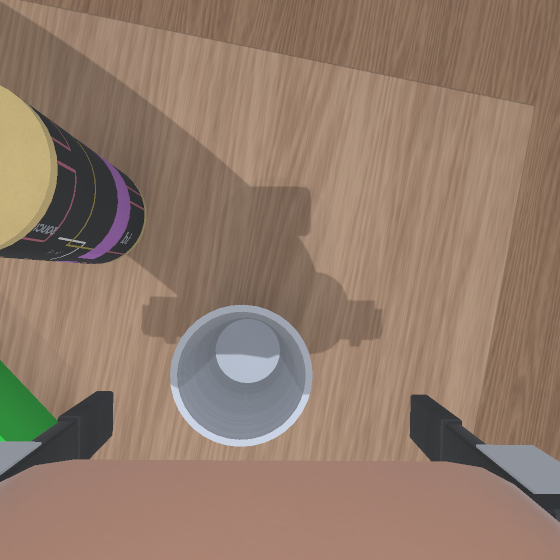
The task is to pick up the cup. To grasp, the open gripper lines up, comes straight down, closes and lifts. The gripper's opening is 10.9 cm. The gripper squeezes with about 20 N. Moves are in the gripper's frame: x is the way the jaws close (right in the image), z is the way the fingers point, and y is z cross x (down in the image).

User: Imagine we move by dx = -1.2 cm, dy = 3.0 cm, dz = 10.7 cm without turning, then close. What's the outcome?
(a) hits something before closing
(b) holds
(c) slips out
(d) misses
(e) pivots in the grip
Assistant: c
